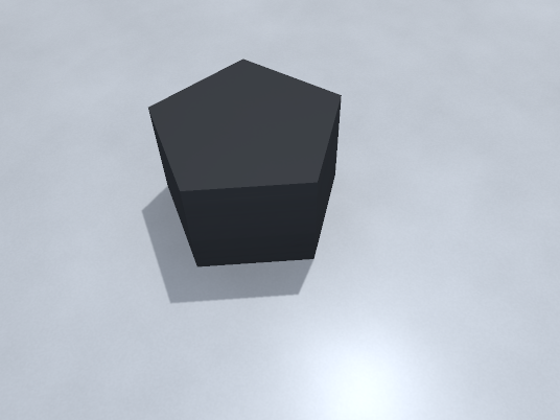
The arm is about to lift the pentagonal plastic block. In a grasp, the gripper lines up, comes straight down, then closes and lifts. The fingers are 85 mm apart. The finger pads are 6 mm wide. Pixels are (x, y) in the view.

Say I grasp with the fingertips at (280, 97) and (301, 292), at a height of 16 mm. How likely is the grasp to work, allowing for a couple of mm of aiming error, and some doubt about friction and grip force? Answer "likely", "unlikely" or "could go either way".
likely
